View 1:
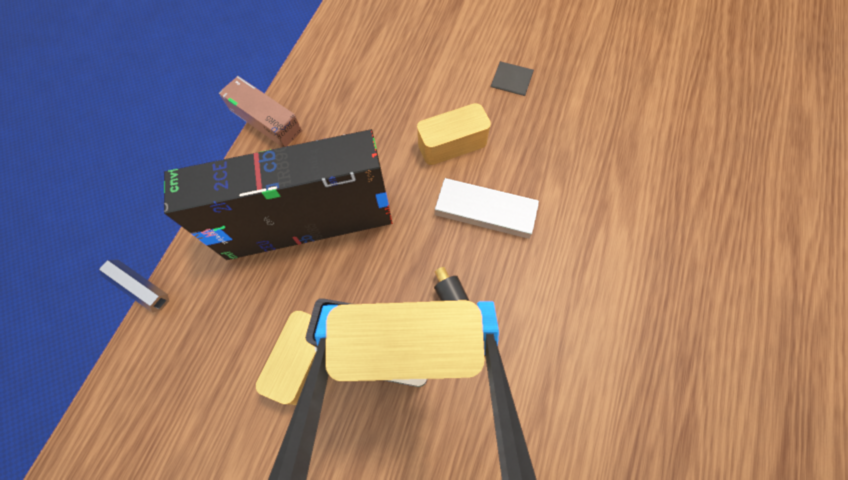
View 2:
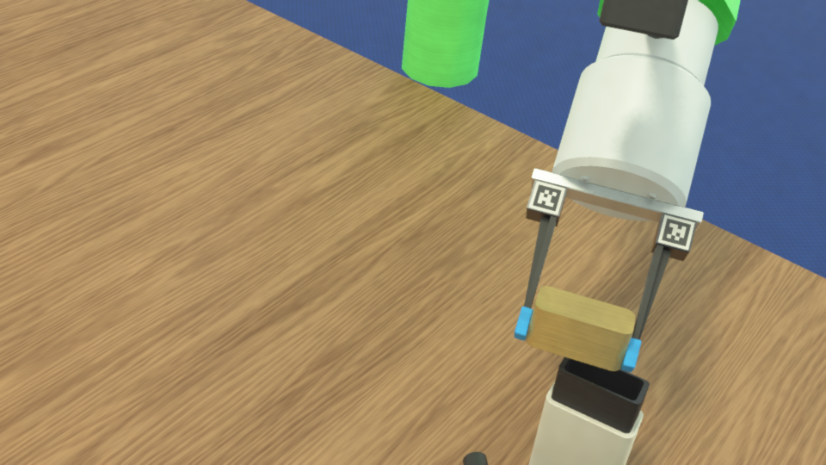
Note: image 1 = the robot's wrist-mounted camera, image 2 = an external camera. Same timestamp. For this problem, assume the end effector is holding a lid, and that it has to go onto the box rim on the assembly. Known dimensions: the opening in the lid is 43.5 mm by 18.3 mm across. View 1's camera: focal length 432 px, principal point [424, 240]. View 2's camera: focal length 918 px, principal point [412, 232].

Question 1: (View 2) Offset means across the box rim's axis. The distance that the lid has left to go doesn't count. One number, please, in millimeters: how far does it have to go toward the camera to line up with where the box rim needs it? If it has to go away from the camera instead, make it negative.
+4.8 mm

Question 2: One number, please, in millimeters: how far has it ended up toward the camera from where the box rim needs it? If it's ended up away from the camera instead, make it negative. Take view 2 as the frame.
-4.8 mm

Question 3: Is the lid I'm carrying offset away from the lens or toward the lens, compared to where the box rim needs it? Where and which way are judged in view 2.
It's offset away from the lens.

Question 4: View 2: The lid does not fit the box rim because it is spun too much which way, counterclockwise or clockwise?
counterclockwise

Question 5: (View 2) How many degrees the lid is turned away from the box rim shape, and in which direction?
12° counterclockwise

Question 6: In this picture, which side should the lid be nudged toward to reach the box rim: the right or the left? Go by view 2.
It should be nudged toward the right.

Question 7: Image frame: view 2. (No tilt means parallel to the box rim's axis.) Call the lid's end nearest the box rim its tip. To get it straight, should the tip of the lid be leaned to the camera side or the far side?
Lean it 10° to the far side.
